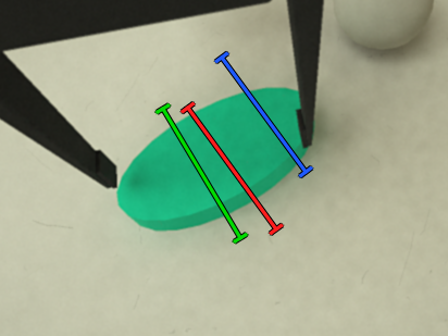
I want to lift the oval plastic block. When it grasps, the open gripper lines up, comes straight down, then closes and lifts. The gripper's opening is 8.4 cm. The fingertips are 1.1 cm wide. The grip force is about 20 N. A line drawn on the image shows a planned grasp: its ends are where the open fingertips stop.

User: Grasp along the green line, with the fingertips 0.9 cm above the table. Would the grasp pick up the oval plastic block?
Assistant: Yes.
